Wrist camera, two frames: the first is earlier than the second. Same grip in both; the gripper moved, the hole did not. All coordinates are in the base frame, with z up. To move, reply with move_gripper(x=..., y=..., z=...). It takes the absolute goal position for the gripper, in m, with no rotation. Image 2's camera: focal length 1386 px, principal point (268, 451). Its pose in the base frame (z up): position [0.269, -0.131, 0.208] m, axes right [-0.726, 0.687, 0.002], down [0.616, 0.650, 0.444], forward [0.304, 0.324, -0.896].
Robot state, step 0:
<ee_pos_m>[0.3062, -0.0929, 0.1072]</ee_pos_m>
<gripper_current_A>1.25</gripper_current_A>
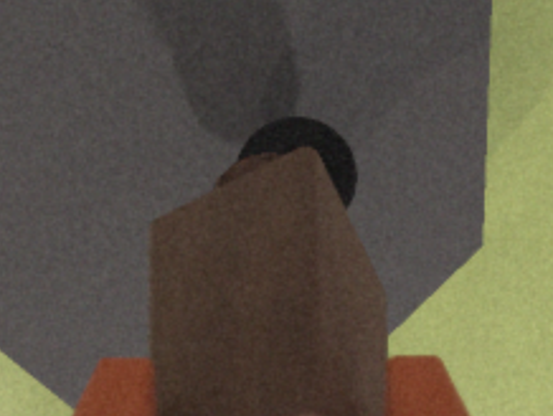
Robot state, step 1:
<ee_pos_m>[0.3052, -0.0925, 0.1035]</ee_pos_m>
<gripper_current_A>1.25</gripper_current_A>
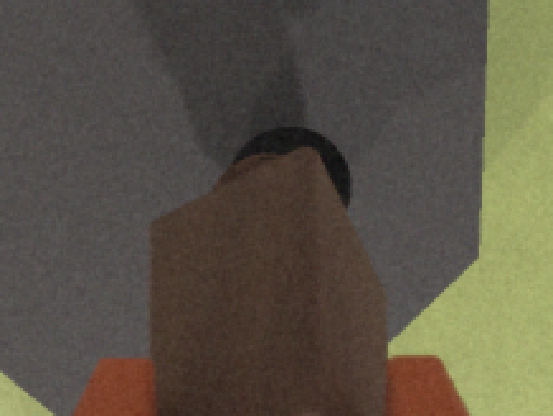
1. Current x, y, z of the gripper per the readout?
[0.3052, -0.0925, 0.1035]
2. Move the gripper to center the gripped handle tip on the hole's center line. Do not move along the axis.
move_gripper(x=0.3031, y=-0.0905, z=0.1035)
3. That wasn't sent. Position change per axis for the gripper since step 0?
[-0.0010, 0.0004, -0.0037]
